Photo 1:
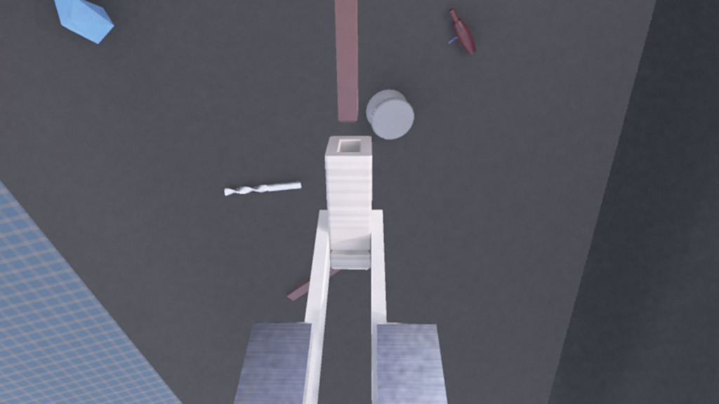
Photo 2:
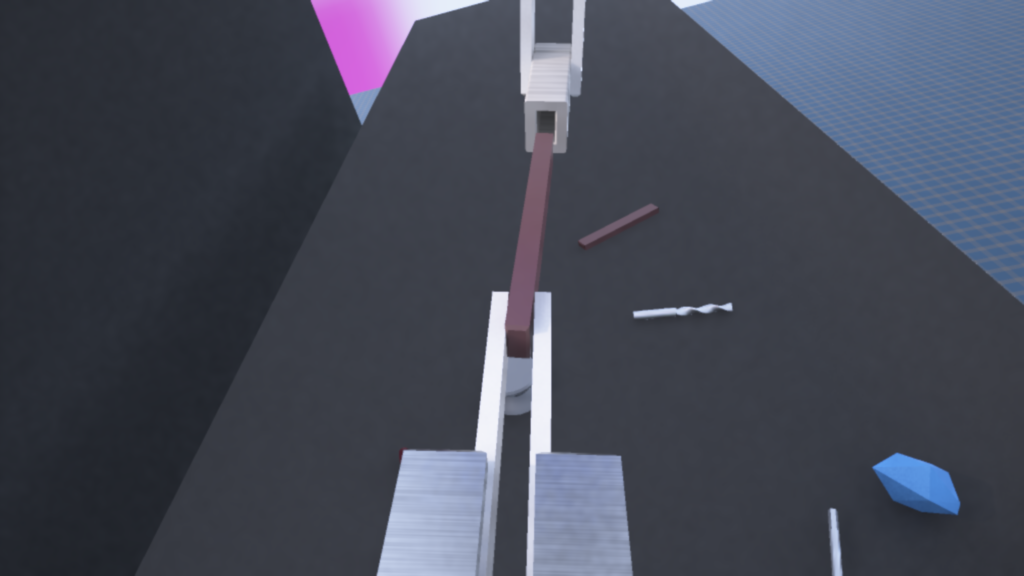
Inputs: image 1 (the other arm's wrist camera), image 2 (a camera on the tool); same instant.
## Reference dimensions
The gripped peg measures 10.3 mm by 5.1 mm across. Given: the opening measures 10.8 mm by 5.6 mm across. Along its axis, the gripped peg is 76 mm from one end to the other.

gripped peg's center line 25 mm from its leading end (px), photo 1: (346, 21)
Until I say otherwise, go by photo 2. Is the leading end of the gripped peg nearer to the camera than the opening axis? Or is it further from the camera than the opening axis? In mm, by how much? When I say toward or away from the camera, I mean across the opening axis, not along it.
further, 1.6 mm
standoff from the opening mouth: 7.8 mm
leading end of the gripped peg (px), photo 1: (348, 117)
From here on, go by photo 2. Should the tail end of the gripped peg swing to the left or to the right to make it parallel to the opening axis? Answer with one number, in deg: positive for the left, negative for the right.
-0.6
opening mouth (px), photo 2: (545, 127)
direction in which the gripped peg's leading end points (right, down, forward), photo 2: [0.11, -0.70, 0.70]
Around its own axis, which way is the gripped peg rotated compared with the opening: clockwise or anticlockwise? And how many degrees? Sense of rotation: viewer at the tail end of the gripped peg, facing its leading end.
0.0 degrees
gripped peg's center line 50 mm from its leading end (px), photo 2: (529, 260)
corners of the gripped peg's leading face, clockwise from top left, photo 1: (343, 112), (355, 112), (354, 122), (341, 122)
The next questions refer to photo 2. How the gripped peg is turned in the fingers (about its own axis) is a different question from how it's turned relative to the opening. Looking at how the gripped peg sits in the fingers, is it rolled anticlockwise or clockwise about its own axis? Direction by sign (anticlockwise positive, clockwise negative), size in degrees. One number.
0.0
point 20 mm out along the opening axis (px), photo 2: (540, 168)
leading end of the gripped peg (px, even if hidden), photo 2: (544, 147)
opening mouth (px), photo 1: (349, 145)
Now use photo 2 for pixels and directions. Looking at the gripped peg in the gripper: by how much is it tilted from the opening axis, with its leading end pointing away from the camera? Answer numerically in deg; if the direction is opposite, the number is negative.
3.2
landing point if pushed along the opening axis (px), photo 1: (349, 143)
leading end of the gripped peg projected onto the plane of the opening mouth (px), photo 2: (546, 132)
